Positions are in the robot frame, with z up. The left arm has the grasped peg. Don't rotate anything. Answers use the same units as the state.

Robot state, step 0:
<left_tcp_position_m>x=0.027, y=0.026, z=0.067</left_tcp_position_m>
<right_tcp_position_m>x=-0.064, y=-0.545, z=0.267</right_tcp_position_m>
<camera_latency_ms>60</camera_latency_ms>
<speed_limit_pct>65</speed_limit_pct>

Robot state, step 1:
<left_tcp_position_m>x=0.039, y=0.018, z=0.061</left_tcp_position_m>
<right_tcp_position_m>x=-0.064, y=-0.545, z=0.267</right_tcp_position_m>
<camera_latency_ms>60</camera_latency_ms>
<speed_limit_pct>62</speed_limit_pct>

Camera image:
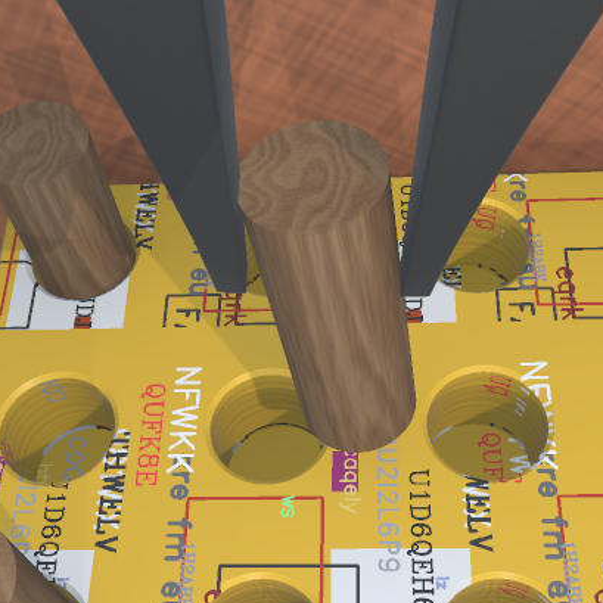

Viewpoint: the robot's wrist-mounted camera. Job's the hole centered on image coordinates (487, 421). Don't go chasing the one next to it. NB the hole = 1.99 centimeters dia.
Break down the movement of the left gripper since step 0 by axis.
x=0.012, y=-0.008, z=-0.006
